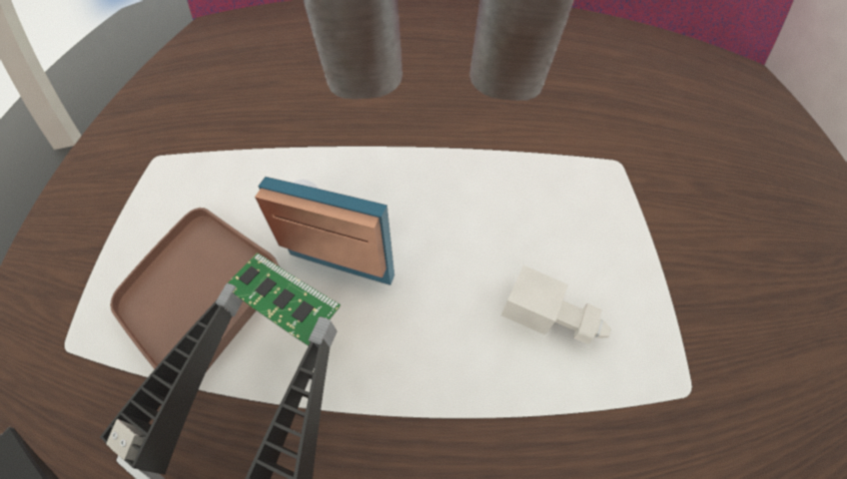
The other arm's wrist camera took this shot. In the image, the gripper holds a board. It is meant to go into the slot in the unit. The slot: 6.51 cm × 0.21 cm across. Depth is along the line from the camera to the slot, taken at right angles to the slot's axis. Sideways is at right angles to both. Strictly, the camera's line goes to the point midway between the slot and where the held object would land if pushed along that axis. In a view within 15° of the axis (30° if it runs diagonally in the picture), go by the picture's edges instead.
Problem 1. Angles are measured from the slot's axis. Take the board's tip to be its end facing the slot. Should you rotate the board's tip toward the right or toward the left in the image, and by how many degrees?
Toward the left, 13°

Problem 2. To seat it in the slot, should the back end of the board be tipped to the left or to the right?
right

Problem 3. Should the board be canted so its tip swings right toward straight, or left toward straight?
Left

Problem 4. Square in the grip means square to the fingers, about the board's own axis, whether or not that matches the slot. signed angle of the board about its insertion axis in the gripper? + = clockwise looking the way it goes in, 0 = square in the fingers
+8°

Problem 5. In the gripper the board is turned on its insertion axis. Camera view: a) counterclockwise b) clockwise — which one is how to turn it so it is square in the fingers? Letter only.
a

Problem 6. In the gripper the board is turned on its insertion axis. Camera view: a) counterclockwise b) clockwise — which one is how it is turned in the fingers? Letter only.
b

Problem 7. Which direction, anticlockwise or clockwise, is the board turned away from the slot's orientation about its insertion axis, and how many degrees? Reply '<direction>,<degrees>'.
clockwise,4

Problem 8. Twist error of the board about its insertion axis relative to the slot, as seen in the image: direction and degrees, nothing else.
clockwise 4°

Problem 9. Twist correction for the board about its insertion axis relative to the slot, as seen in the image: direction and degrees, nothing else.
counterclockwise 4°

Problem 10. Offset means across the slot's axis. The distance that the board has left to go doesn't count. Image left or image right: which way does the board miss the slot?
Image right

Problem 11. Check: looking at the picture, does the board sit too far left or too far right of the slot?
Too far right

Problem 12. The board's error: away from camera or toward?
Away from the camera.
